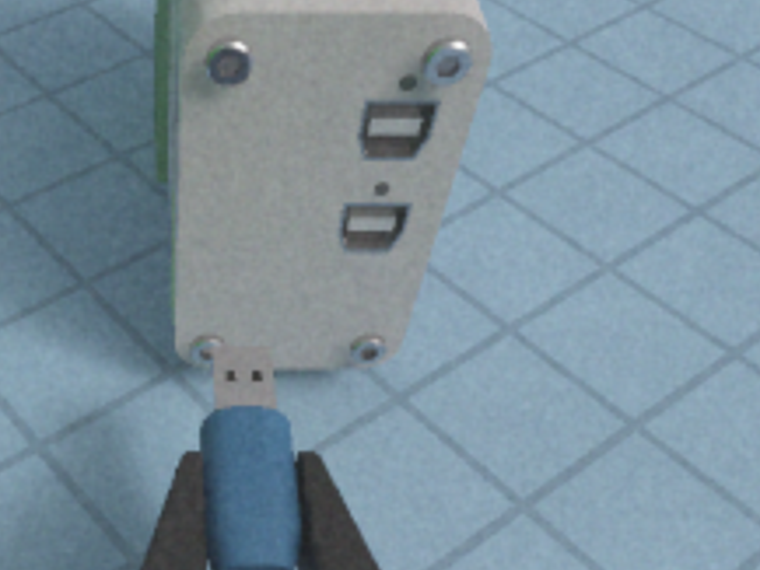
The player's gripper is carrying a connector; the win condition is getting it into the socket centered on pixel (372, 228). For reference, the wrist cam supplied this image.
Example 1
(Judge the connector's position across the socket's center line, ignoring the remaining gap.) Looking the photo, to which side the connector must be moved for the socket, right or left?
Right
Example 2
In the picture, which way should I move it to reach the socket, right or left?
right
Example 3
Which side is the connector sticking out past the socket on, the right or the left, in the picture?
left
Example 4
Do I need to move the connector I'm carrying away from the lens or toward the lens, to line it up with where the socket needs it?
I need to move it toward the lens.
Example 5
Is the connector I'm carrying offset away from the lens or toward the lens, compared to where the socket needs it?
It's offset away from the lens.
